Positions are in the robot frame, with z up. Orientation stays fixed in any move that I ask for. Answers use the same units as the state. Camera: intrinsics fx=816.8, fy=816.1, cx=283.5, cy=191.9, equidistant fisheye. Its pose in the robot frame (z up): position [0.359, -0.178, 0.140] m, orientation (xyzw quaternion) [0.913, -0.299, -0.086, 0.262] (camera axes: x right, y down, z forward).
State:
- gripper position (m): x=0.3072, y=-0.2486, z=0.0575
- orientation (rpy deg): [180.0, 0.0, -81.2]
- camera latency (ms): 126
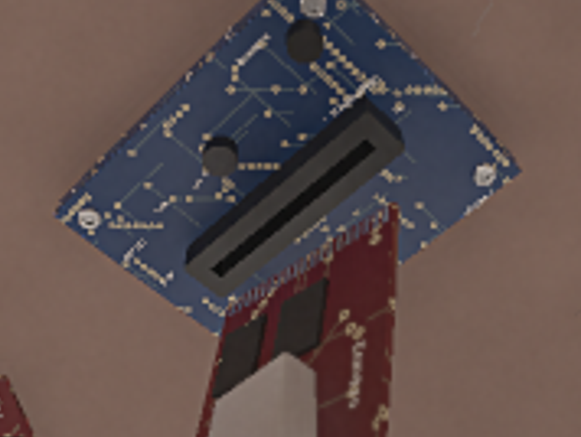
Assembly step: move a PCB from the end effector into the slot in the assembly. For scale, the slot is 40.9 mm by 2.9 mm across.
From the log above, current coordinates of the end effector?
x=0.3072, y=-0.2486, z=0.0575

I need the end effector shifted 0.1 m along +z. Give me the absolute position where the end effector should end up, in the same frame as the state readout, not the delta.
x=0.3072, y=-0.2486, z=0.1575

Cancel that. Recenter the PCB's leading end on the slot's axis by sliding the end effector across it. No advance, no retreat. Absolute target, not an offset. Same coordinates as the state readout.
x=0.3045, y=-0.2470, z=0.0575
